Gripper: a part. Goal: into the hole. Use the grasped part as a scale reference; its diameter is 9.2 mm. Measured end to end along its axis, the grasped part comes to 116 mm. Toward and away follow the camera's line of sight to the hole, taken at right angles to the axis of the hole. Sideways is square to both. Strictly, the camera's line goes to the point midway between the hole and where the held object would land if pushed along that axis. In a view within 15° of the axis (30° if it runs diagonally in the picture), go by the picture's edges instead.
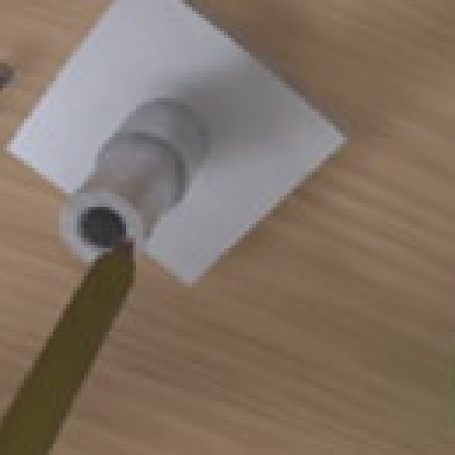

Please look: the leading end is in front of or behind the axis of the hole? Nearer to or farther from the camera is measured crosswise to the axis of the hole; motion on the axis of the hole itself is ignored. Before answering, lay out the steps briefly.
Leading end at [133, 238], hole at [102, 229]
Gap along the axis ≈ 9.5 mm
Pushed straight in, it lands at [146, 217]
Its miss has a component of 33.5 px toward the viewer
Scale that way ≈ 3.77 px/mm
Offset = 33.5 / 3.77 = 8.9 mm
Answer: In front

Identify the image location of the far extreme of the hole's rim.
[91, 245]

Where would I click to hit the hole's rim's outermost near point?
[112, 213]

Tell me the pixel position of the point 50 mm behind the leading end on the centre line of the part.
[51, 387]

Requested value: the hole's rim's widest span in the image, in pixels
48 px

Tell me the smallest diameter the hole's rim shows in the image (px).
39 px

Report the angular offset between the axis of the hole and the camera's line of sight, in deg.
35°

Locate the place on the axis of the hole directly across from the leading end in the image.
[87, 250]
